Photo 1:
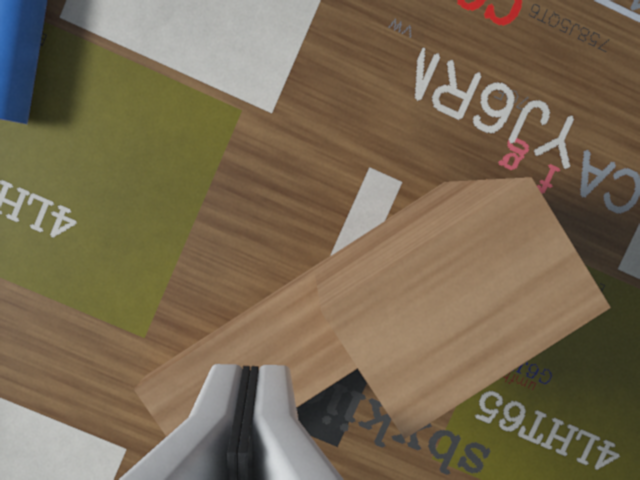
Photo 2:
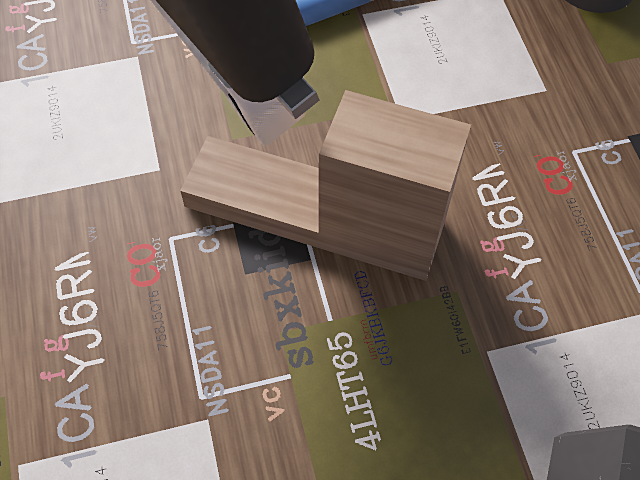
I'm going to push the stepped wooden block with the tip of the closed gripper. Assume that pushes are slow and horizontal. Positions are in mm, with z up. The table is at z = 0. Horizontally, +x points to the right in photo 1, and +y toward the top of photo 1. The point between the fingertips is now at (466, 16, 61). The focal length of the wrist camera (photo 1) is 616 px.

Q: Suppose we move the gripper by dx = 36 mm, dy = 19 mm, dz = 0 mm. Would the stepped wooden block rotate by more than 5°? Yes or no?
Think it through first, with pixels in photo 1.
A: The push goes from (251, 405) to (410, 321).
In photo 1, it goes mostly right.
The center of mass is at (389, 301). Projected to the push's height, it's at (408, 325).
The push's line passes through the center of mass.
Pushing right, through the center of mass, slides it with almost no turn.
Answer: No
